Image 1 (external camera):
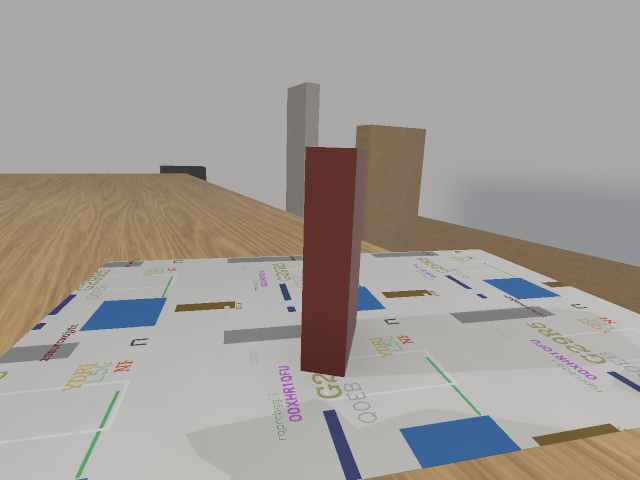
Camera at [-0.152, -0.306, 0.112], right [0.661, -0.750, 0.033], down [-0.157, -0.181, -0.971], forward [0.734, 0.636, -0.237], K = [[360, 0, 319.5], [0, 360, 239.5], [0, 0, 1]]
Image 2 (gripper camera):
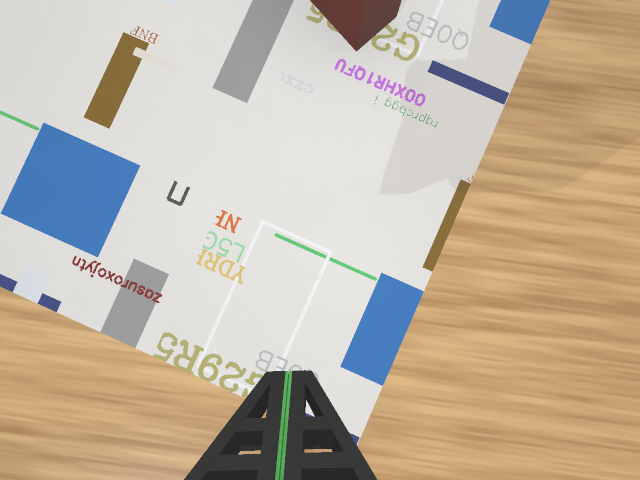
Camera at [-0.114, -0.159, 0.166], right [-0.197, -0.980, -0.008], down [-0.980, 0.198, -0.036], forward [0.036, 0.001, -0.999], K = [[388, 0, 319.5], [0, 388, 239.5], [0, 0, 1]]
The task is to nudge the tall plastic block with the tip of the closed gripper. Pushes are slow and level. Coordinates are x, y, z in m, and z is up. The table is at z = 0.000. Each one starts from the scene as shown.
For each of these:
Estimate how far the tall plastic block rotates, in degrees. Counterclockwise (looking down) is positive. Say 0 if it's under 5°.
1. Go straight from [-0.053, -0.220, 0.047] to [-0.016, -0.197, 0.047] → 0
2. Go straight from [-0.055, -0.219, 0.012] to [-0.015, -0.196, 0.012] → 0
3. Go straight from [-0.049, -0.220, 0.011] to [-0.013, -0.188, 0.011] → -15
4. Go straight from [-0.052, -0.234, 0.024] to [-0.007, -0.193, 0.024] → 0
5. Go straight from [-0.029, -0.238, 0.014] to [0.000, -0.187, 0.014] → -14
